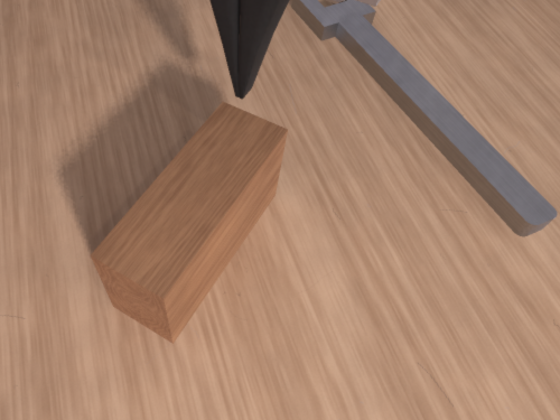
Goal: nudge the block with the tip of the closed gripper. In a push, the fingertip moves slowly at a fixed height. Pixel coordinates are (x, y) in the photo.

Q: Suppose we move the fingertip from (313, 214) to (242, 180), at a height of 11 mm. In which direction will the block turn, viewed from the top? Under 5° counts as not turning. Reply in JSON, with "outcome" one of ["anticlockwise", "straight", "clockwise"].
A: {"outcome": "anticlockwise"}
